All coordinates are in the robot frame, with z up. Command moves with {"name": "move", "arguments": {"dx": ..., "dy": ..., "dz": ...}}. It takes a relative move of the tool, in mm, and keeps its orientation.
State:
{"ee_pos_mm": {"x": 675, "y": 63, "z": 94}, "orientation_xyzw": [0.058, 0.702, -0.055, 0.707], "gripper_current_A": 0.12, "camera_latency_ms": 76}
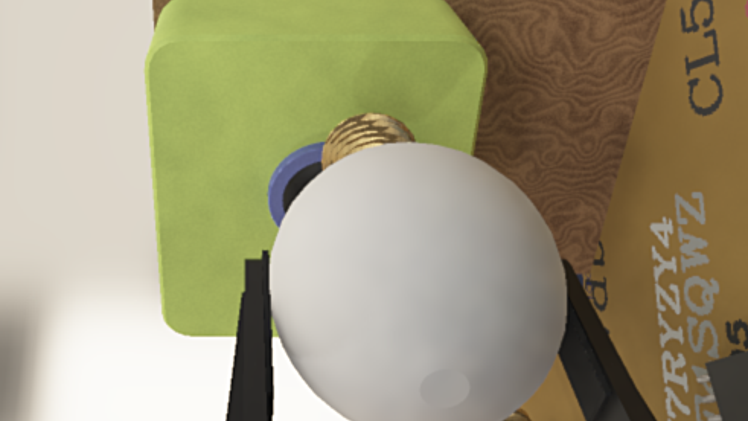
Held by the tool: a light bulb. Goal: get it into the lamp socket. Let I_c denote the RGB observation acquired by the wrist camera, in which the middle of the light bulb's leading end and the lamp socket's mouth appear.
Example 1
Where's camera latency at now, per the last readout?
76 ms
